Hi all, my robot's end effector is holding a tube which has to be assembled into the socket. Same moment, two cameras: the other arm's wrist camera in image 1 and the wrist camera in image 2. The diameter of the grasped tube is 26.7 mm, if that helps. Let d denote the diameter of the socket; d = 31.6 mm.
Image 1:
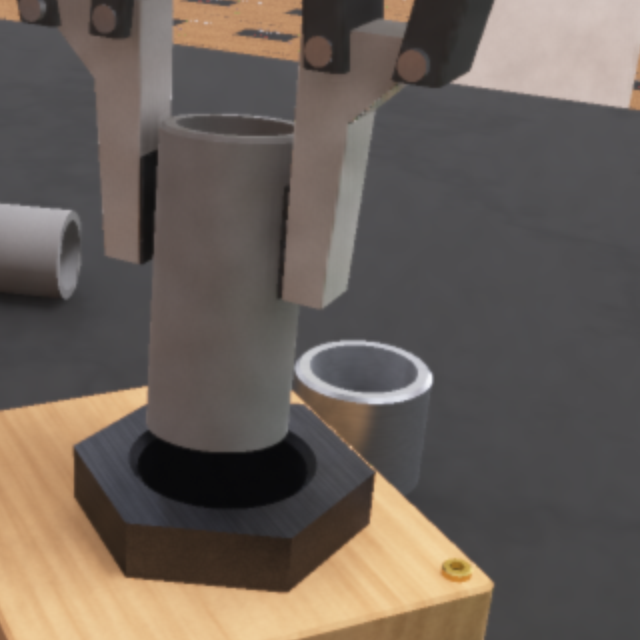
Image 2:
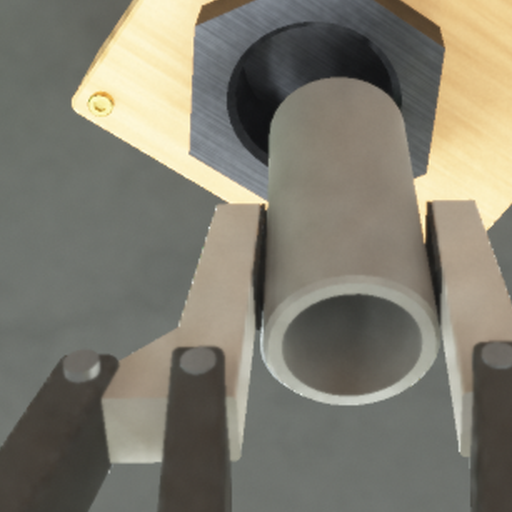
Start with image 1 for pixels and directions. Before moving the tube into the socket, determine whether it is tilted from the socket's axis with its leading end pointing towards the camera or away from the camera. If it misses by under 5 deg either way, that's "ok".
towards

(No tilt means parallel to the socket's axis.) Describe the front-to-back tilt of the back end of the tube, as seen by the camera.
Leaning away from the camera

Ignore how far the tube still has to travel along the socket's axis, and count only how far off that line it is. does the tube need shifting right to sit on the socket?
yes

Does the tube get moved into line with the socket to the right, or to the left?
right

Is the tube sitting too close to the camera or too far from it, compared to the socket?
Too far

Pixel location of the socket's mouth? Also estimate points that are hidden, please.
(222, 458)

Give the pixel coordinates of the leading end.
(216, 424)

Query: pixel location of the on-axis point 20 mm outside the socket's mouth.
(227, 361)

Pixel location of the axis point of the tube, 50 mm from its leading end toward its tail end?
(235, 156)

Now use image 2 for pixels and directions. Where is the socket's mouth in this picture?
(314, 102)

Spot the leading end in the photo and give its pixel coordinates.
(337, 135)

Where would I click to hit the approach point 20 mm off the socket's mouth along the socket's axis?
(312, 152)

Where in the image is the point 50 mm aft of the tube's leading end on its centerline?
(350, 320)

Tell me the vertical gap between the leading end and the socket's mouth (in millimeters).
3.3 mm

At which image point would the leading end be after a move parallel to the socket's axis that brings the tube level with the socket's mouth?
(337, 127)

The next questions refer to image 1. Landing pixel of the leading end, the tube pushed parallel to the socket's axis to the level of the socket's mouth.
(216, 439)

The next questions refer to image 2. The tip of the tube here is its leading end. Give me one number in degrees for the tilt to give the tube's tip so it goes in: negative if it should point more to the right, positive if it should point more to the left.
-2°
